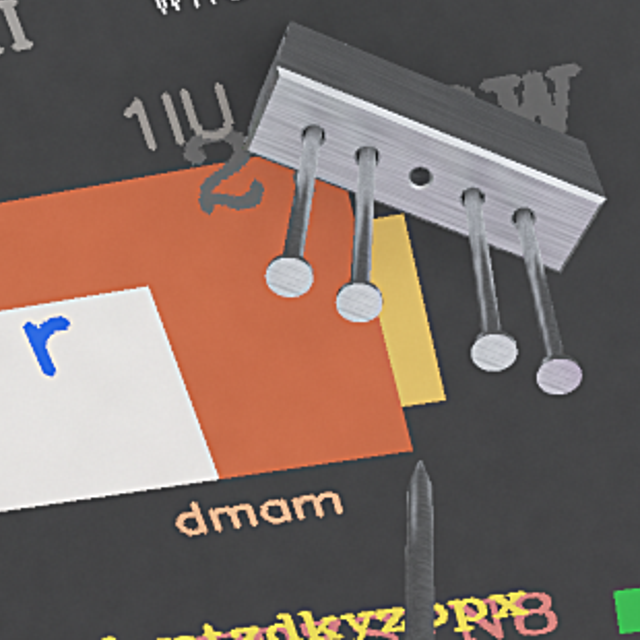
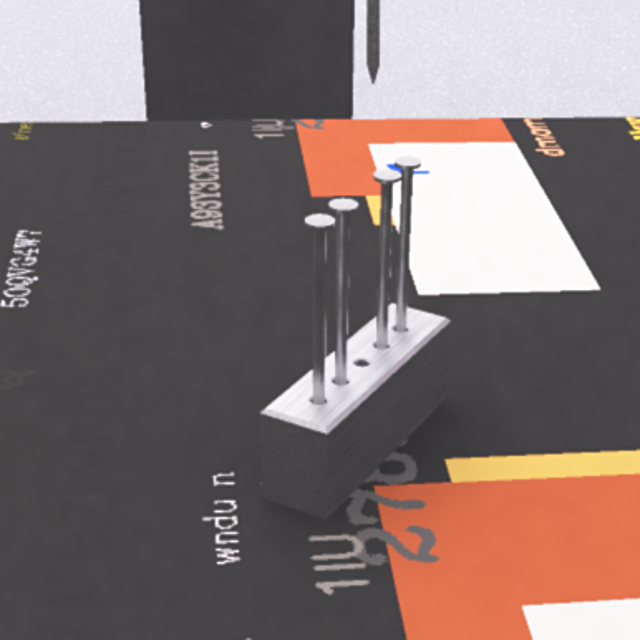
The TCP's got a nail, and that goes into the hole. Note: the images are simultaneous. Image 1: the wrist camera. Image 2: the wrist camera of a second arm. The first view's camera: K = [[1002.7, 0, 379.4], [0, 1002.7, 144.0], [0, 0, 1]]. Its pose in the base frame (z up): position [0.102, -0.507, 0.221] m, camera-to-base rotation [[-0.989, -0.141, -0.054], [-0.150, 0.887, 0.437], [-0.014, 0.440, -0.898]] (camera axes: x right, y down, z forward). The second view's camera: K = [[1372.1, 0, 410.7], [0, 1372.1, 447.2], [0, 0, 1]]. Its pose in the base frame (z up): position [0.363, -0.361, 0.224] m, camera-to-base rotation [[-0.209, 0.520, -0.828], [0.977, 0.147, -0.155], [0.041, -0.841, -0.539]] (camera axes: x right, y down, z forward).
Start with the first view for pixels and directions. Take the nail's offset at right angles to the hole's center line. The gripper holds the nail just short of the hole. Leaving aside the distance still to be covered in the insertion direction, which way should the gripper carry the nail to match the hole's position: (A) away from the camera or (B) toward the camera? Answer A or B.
B

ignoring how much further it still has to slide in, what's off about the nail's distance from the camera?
it's too far

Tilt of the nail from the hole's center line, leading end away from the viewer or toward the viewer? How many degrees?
2 degrees away
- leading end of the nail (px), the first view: (420, 461)
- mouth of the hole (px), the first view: (420, 178)
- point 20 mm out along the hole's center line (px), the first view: (423, 237)
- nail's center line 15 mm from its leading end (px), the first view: (419, 565)
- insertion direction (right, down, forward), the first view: [0.01, -0.44, 0.90]
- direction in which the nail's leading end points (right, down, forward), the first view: [0.04, -0.42, 0.91]
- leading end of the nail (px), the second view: (373, 84)
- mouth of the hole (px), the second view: (361, 362)
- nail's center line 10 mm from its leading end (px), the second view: (373, 36)
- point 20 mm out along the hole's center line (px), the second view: (363, 286)
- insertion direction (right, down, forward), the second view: [-0.04, 0.84, 0.54]
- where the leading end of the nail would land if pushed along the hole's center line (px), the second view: (365, 365)
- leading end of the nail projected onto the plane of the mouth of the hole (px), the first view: (411, 183)
